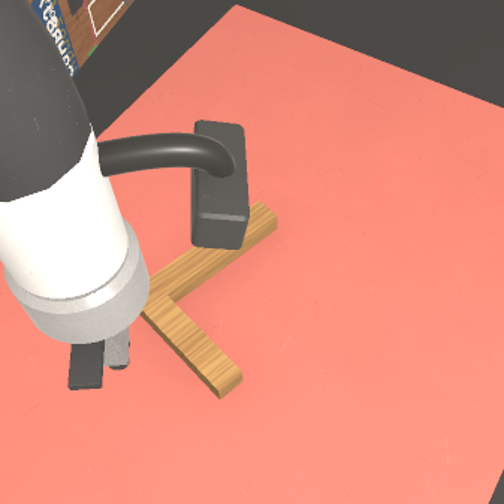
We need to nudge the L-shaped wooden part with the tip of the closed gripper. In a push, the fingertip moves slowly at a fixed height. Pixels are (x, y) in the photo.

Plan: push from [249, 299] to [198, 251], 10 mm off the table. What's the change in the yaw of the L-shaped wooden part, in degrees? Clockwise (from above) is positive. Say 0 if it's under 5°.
-18
